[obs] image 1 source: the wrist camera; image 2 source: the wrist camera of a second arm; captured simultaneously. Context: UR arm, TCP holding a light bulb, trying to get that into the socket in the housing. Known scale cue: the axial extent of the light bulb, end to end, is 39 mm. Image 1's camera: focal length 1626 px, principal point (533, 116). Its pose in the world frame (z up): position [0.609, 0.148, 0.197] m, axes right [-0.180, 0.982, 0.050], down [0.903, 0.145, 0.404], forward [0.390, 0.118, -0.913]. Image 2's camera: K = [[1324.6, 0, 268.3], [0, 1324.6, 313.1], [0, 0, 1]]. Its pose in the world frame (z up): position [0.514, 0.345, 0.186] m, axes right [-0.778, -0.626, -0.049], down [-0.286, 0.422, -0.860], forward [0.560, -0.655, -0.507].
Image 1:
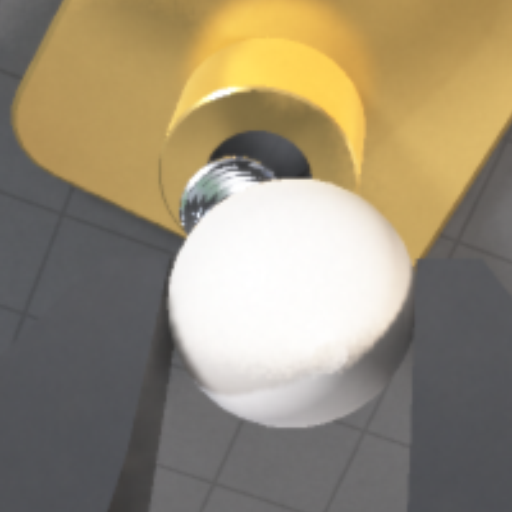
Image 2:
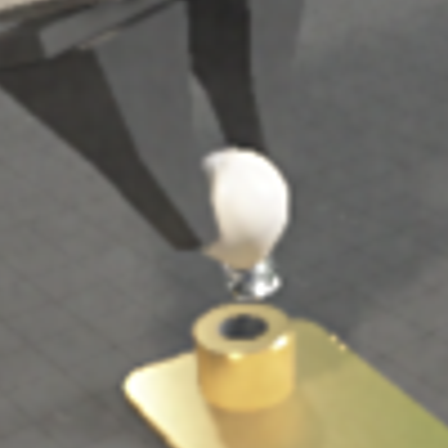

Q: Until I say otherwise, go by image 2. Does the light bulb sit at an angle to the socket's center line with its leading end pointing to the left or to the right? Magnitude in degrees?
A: Right, 8 degrees
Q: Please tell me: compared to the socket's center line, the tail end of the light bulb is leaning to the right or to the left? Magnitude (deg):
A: Left, 8 degrees
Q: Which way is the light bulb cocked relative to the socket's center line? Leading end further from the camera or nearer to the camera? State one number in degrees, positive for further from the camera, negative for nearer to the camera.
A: 19
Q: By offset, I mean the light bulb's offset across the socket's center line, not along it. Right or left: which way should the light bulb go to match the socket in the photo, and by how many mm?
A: Left, 3.3 mm
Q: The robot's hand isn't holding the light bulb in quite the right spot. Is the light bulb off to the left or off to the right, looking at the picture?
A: It's off to the right.
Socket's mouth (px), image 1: (258, 179)
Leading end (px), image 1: (230, 203)
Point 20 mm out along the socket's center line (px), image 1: (239, 259)
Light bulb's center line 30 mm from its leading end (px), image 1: (303, 317)
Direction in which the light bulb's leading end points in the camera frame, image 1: [-0.40, -0.32, 0.86]
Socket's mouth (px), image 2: (242, 327)
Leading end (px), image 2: (253, 283)
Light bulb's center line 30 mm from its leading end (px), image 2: (230, 195)
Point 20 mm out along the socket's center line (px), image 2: (237, 255)
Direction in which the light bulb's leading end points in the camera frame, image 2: [0.16, 0.63, 0.76]
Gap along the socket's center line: 12.2 mm
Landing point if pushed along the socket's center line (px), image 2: (256, 327)
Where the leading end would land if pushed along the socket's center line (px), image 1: (243, 157)
